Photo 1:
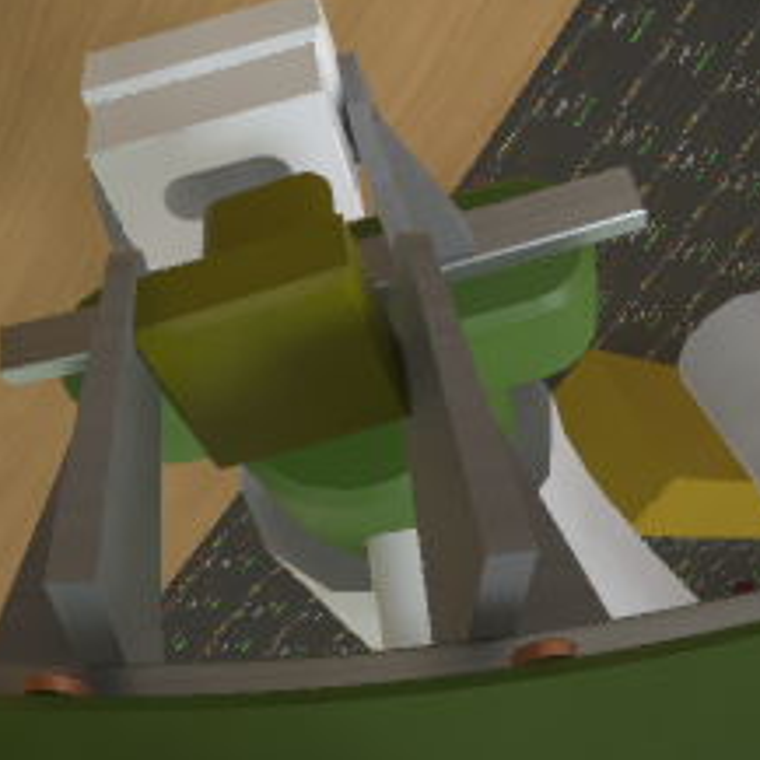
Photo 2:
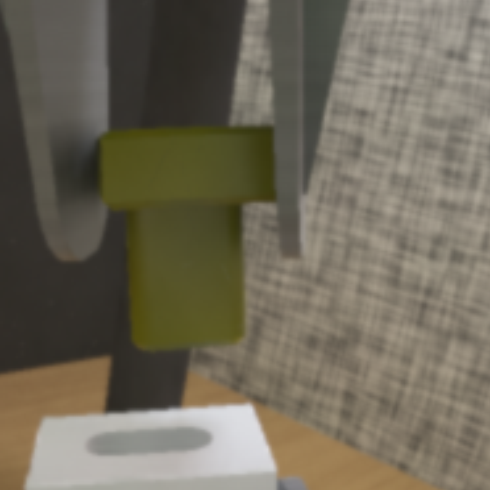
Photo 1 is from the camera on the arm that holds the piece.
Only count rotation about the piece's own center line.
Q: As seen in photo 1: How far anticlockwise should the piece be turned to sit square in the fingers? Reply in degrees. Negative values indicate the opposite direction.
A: -18
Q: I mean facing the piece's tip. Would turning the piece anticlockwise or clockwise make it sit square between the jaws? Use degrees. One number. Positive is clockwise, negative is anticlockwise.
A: -18
